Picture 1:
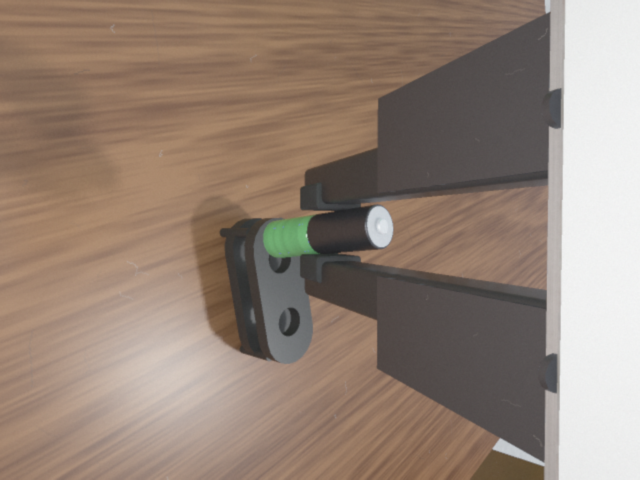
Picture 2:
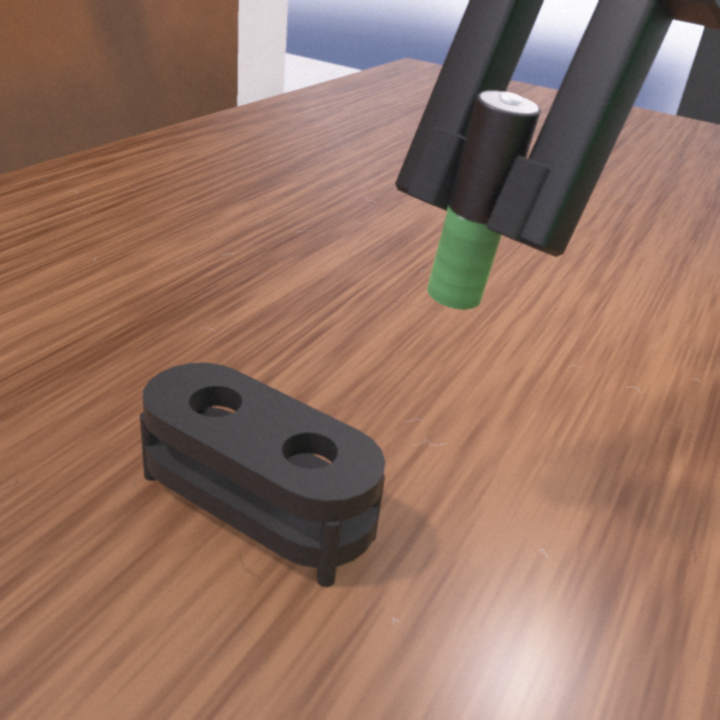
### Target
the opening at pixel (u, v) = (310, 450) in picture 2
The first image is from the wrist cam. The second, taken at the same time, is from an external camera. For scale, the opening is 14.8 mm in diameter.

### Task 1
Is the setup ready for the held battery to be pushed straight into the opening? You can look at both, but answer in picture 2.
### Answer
Not yet. Swing the held battery's tail end 5° to the left and 3° away from the viewer, pivoting on its tip. Move the held battery 31.4 mm to the left and 21.1 mm toward the viewer. Then guide it straight in.
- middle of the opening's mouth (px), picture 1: (280, 258)
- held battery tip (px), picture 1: (277, 239)
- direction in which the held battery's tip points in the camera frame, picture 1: [-0.71, 0.08, 0.70]
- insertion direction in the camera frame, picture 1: [-0.72, -0.02, 0.70]
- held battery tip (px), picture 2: (453, 295)
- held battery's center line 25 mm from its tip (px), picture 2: (479, 206)
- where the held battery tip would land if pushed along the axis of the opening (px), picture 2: (430, 418)
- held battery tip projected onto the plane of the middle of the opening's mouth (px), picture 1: (218, 237)
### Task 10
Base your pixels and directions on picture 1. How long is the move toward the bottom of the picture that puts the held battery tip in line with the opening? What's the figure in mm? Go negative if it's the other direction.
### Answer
8.4
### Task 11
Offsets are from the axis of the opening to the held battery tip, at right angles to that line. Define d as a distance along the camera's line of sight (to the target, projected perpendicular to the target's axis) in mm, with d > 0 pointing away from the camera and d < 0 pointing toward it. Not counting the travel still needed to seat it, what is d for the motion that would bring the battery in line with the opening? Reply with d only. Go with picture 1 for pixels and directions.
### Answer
36.9
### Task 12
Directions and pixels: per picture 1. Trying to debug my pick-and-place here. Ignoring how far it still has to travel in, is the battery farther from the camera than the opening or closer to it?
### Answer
Closer
